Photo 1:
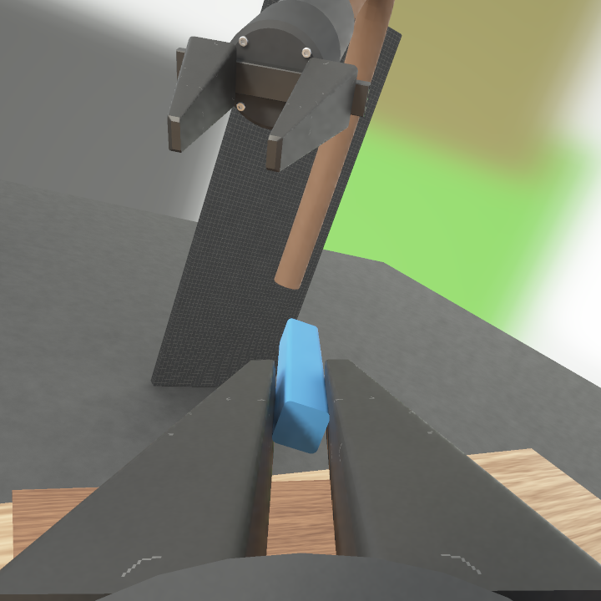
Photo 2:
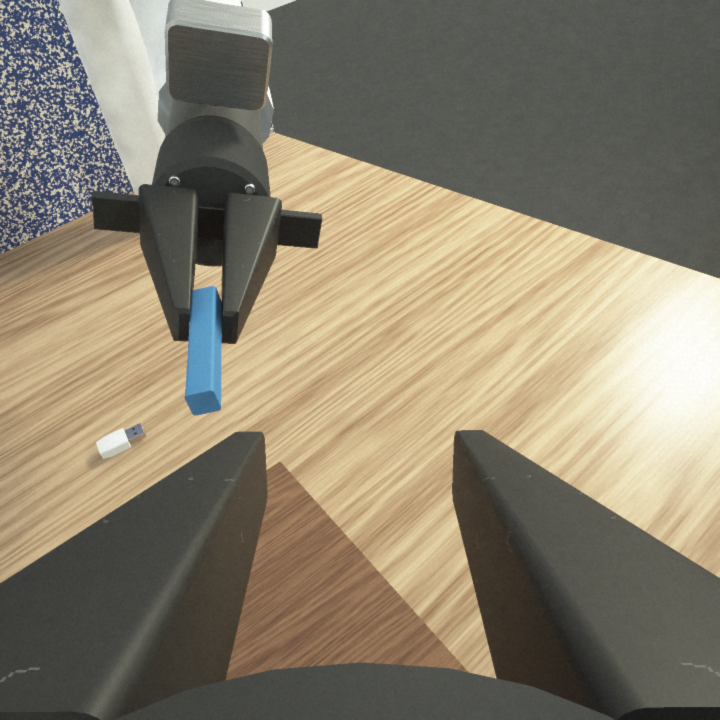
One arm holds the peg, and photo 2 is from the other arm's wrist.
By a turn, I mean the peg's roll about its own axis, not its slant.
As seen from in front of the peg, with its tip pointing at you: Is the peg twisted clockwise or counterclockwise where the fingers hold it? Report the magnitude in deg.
20 degrees counterclockwise
